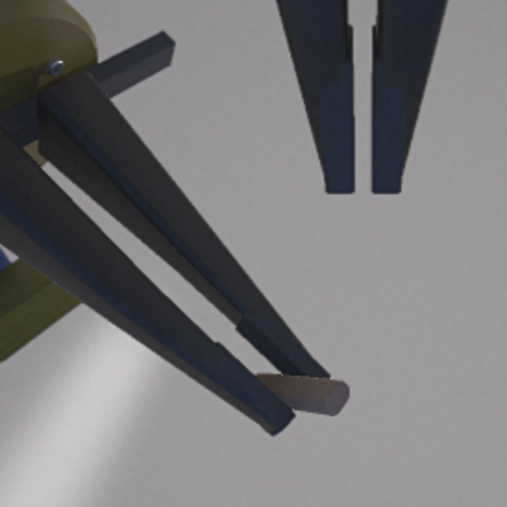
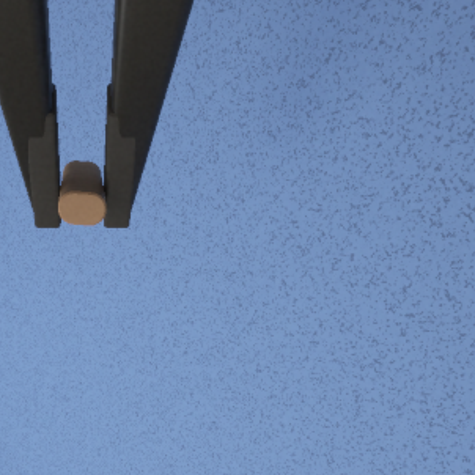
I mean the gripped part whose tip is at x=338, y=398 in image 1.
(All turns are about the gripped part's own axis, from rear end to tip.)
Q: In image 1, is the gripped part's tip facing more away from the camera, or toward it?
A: toward
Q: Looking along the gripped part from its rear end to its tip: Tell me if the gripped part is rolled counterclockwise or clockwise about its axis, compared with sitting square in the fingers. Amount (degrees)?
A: clockwise, 4°
